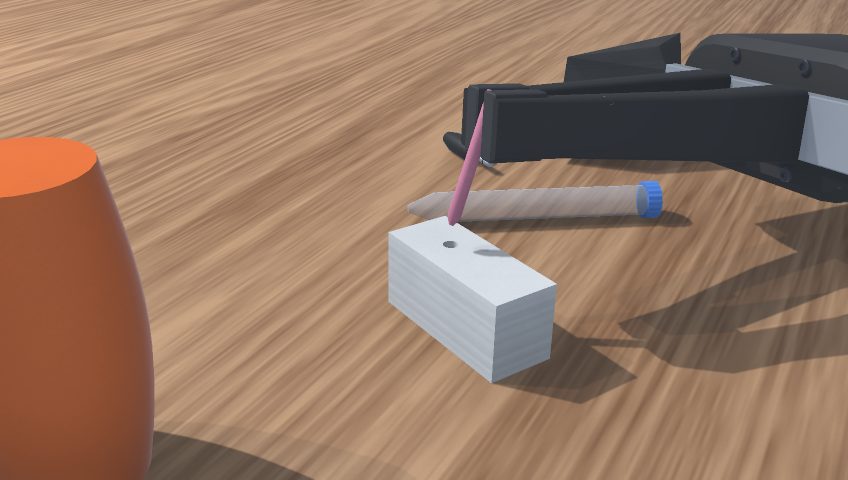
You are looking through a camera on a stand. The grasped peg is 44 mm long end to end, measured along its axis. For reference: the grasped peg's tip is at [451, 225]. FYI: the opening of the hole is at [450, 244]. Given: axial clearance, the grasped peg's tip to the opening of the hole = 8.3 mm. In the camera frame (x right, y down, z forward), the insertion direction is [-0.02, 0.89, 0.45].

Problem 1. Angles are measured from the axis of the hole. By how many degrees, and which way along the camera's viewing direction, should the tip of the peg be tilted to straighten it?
15° away from the camera
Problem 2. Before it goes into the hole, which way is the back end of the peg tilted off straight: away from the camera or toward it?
The back end is tilted 15° away from the camera.
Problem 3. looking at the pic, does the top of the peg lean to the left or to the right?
right
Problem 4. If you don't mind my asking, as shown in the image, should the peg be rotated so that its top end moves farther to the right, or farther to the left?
Its top end should move 16° farther to the left.
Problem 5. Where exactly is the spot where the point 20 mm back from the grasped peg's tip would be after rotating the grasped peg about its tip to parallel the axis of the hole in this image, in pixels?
[453, 166]
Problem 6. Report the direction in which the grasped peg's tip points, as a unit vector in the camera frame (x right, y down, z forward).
[-0.29, 0.93, 0.20]
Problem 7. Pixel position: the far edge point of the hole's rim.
[450, 240]
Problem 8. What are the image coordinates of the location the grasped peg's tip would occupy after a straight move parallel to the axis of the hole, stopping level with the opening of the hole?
[450, 248]
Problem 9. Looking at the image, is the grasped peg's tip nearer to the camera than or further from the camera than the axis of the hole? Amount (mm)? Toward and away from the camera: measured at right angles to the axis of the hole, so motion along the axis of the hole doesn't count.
3 mm nearer
